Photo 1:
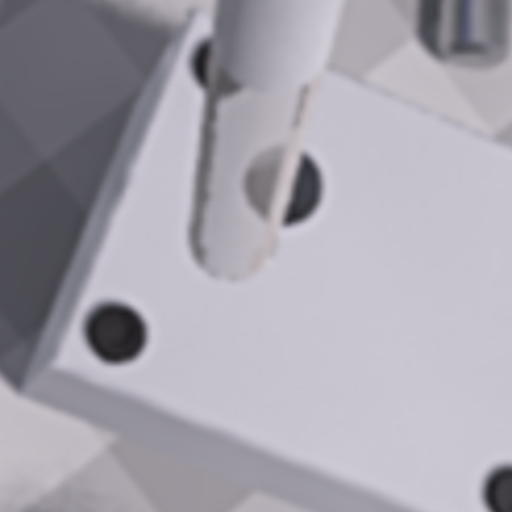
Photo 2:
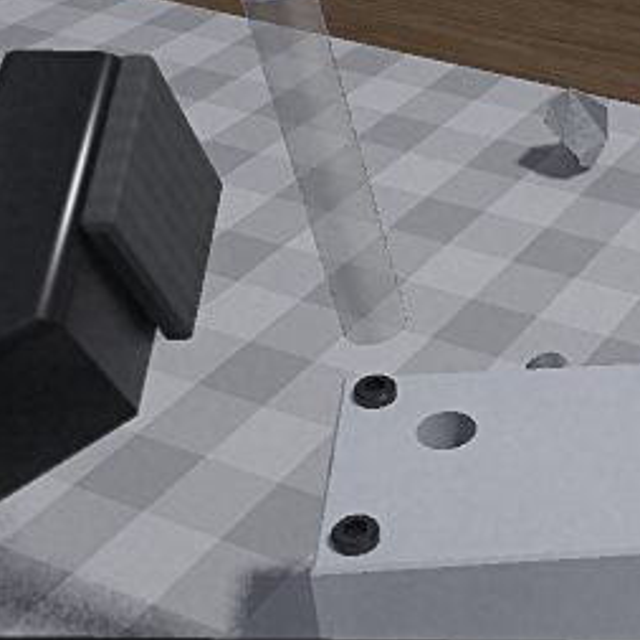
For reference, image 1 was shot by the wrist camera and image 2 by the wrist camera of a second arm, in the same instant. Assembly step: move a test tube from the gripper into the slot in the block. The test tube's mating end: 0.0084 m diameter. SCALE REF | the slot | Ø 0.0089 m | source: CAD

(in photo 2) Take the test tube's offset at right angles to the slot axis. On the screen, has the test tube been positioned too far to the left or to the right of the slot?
It has been positioned too far to the left.
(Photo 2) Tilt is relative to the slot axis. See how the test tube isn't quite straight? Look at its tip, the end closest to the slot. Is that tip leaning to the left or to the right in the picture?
Right
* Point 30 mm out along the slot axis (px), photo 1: [347, 130]
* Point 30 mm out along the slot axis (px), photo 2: [430, 258]
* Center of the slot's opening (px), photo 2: [446, 430]
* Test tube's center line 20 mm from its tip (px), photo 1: [246, 165]
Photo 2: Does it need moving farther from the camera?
Yes.
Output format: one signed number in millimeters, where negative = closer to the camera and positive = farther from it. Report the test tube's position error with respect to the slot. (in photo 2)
-13
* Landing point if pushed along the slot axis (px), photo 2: [397, 494]
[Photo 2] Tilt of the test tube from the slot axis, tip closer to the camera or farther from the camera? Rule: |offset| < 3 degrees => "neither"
Closer
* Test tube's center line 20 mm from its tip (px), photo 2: [336, 190]
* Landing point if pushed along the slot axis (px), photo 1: [186, 277]
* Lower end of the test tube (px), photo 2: [377, 330]
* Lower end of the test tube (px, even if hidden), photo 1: [231, 240]
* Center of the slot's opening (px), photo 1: [284, 185]
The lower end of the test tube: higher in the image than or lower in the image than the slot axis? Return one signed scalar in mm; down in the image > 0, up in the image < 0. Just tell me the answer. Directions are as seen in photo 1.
10
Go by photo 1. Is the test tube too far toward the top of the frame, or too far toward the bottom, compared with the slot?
Too far toward the bottom
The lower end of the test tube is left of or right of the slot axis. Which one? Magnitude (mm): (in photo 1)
11 mm left
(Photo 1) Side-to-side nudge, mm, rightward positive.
11 mm
